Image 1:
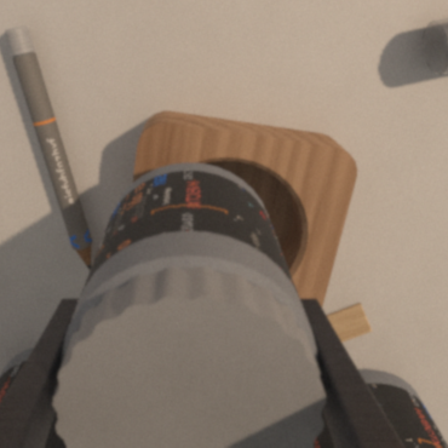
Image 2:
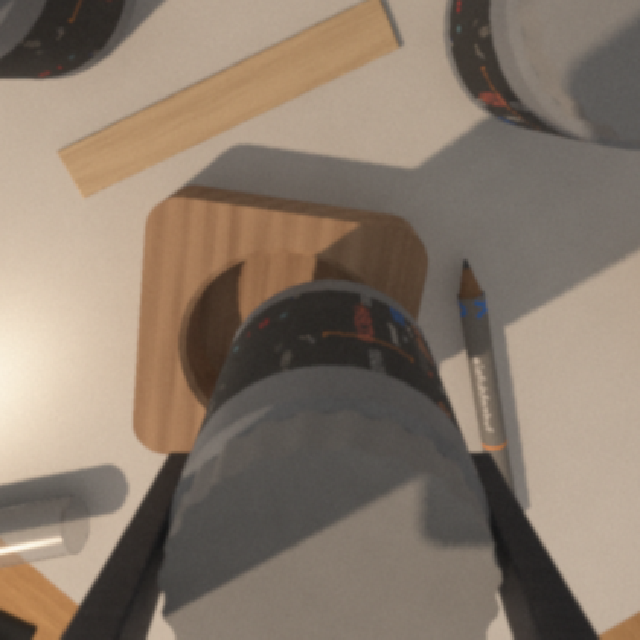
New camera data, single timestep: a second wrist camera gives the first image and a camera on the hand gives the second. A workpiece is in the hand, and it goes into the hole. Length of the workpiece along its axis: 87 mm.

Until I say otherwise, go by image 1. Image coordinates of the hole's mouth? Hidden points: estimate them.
(224, 237)

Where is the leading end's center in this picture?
(189, 238)

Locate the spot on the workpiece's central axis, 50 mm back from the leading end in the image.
(189, 314)

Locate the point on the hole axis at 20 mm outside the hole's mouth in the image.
(228, 261)

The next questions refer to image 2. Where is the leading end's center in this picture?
(329, 375)

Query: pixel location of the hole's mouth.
(285, 351)

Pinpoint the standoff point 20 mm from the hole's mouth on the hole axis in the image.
(280, 379)

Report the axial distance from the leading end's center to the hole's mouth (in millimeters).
9.3 mm

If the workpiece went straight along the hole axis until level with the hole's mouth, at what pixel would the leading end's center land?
(329, 362)

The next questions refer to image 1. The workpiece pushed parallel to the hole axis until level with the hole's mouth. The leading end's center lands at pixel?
(189, 228)

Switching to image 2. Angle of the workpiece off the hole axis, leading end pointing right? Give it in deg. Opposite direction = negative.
0

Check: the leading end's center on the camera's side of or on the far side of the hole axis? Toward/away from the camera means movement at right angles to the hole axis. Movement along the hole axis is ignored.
far side

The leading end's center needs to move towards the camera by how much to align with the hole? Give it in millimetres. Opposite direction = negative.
2.8

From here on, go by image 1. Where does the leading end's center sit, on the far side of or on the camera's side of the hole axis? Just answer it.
camera's side

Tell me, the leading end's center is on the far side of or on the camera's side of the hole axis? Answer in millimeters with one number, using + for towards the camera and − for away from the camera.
5.2
